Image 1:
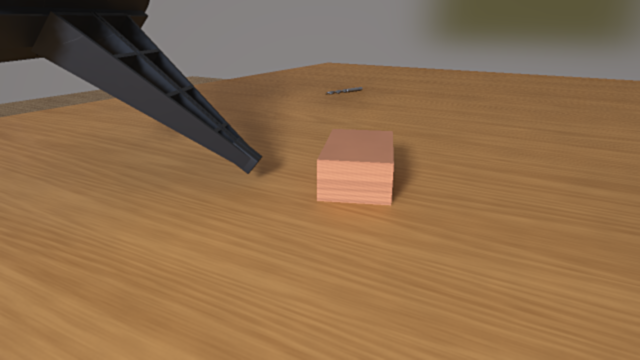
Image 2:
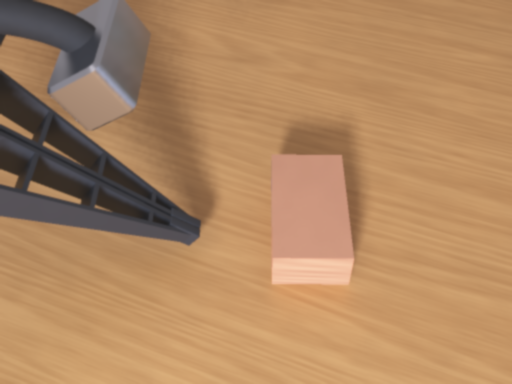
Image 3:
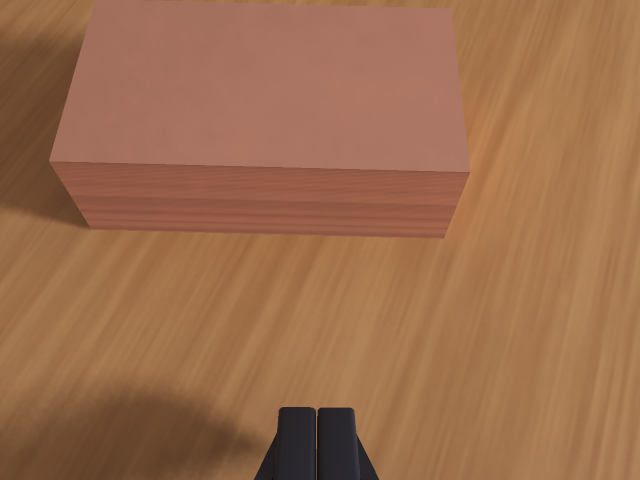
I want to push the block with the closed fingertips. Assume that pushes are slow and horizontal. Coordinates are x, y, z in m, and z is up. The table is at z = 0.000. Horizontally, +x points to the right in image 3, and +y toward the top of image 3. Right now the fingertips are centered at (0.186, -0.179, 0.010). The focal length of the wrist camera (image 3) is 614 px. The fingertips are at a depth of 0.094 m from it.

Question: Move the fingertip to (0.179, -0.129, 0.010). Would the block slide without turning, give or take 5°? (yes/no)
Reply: yes

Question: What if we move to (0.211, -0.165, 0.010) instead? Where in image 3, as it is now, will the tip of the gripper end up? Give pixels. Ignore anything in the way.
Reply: (465, 347)

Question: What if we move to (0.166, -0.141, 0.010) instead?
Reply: (203, 216)
